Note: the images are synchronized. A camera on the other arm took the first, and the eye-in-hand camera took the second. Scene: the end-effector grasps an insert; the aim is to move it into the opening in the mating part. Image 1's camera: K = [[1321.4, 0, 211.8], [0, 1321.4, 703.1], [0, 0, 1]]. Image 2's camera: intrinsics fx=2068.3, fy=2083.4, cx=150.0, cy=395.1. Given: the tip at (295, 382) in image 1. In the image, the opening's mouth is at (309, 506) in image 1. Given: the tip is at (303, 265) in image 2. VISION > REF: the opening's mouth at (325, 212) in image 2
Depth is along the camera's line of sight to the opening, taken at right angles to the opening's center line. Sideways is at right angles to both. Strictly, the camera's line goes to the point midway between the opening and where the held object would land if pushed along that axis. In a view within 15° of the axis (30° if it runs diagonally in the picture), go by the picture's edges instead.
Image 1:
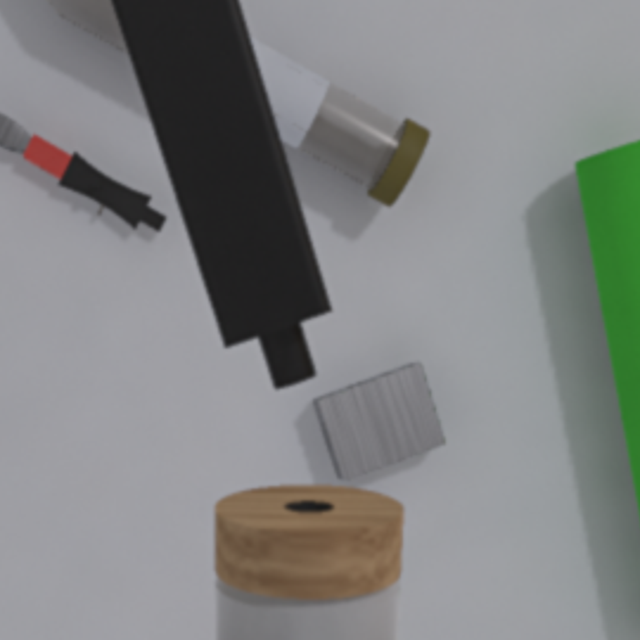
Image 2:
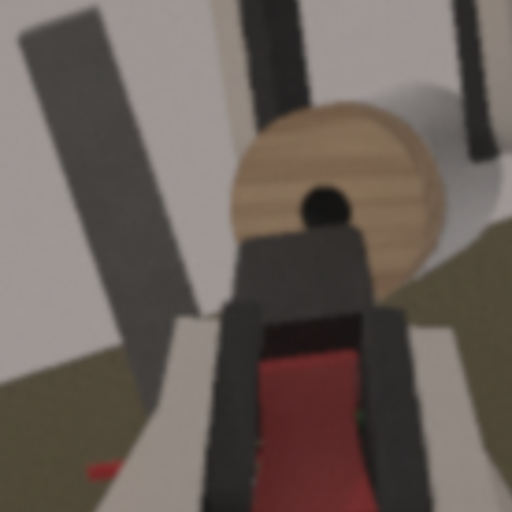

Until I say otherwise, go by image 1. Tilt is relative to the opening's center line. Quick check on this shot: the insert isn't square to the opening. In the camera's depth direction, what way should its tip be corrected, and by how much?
Away from the camera, 4°
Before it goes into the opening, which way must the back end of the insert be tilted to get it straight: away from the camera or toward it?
The back end must be tilted 4° toward the camera.
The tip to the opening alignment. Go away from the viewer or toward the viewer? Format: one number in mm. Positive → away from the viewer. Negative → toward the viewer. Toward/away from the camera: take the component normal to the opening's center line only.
-2.7
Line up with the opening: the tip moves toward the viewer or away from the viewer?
Toward
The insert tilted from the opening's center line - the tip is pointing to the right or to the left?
Right
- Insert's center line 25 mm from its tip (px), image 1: (201, 80)
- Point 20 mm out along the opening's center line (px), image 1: (314, 265)
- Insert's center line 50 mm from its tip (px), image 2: (311, 463)
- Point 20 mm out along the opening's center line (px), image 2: (238, 251)
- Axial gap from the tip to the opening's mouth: 10.2 mm
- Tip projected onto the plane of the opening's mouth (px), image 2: (344, 244)
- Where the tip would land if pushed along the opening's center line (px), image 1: (293, 499)
